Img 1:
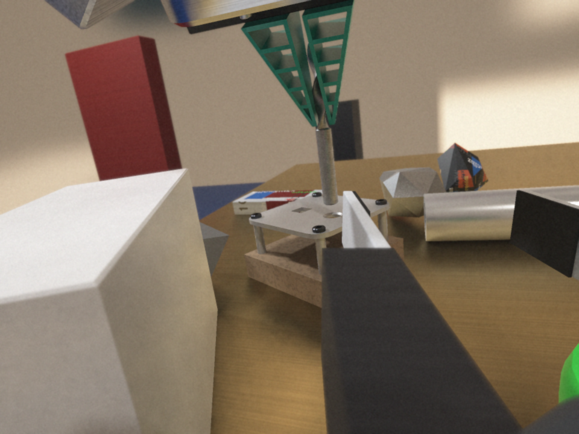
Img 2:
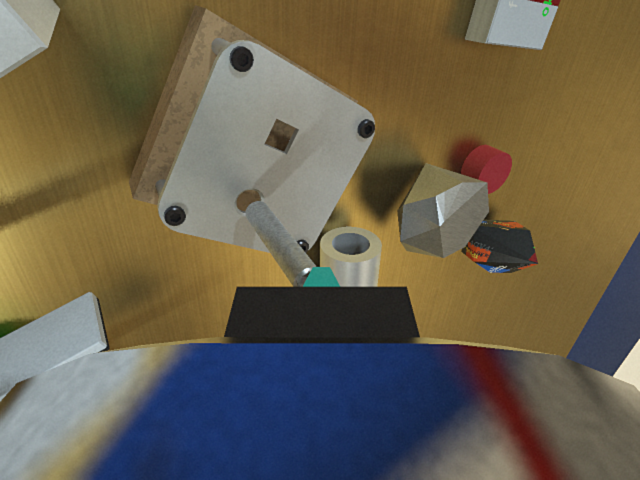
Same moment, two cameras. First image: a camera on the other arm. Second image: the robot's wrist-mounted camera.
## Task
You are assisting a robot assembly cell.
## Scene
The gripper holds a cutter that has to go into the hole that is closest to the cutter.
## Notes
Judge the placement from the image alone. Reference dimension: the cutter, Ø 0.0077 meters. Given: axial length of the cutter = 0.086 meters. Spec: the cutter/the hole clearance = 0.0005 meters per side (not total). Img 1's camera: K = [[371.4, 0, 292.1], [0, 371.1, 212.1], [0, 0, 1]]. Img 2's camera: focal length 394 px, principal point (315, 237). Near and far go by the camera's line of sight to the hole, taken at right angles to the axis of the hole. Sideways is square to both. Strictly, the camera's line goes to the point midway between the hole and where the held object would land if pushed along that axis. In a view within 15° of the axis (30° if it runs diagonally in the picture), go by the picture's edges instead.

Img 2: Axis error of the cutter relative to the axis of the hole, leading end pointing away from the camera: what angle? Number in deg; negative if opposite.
0.0
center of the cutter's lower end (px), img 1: (331, 203)
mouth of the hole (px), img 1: (332, 215)
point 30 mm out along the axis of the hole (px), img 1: (326, 158)
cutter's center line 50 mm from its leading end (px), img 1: (320, 104)
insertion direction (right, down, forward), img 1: [0.13, 0.95, 0.27]
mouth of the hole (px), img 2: (249, 202)
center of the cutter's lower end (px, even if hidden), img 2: (256, 210)
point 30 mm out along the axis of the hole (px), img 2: (285, 250)
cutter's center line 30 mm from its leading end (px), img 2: (294, 262)
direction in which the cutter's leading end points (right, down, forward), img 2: [-0.45, -0.51, 0.74]
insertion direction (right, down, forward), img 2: [-0.45, -0.51, 0.74]
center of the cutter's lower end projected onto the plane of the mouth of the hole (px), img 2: (249, 202)
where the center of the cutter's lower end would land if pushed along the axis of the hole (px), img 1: (332, 215)
